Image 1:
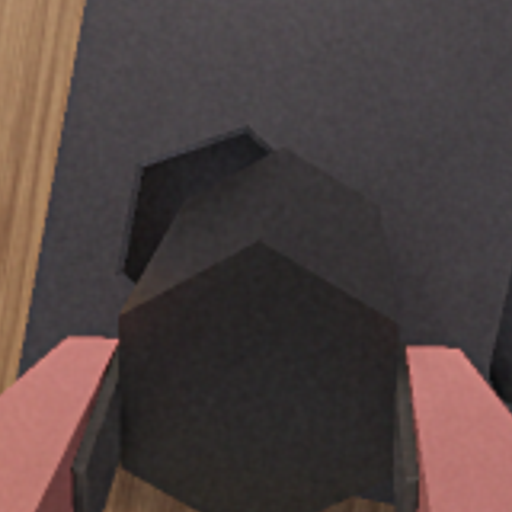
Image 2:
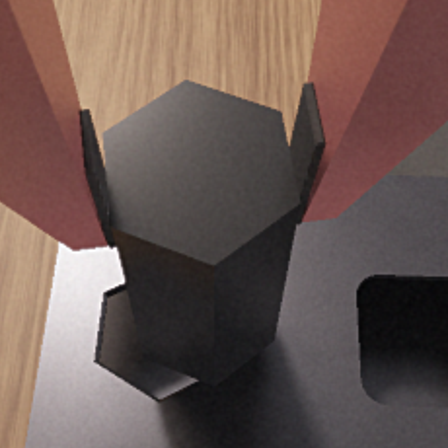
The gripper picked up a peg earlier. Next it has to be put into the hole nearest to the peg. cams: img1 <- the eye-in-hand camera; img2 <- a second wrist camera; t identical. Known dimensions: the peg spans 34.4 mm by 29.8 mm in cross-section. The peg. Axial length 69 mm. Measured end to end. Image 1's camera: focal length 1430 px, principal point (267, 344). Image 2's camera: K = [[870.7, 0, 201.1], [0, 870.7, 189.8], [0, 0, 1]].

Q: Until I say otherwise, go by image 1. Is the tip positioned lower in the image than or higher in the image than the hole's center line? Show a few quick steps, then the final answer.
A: Tip at (281, 258), hole at (224, 240)
Gap along the axis ≈ 9.1 mm
Pushed straight in, it lands at (282, 253)
Its miss has a component of 13.3 px down in the image
Scale that way ≈ 6.23 px/mm
Offset = 13.3 / 6.23 = 2.1 mm
=> Lower
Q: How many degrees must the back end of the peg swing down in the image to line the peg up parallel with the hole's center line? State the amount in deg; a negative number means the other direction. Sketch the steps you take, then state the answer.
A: Tip at (281, 258)
50 mm back along its center line: (265, 348)
If it were straight, that would be at (270, 295)
The difference has a component of 53.5 px down in the image
At about 8.26 px/mm, that's 53.5 / 8.26 = 6.5 mm
Its back end leans asin(6.5 / 50) = 7° that way, so its tip points up in the image
=> -7
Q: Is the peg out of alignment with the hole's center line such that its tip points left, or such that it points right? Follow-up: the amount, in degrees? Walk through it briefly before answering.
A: Tip at (281, 258)
50 mm back along its center line: (265, 348)
If it were straight, that would be at (270, 295)
The difference has a component of 5.5 px left
At about 8.33 px/mm, that's 5.5 / 8.33 = 0.7 mm
Its back end leans asin(0.7 / 50) = 1° that way, so its tip points right
=> Right, 1°
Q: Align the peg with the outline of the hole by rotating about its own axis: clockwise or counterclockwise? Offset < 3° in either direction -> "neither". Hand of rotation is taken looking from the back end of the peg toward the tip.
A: Clockwise
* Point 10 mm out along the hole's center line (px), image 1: (220, 244)
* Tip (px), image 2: (204, 313)
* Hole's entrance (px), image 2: (165, 328)
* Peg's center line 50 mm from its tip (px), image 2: (200, 219)
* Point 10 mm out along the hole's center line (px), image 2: (162, 309)
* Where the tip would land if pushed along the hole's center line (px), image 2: (205, 331)
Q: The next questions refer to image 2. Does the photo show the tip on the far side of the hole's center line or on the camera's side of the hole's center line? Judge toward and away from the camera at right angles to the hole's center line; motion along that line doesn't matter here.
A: Camera's side
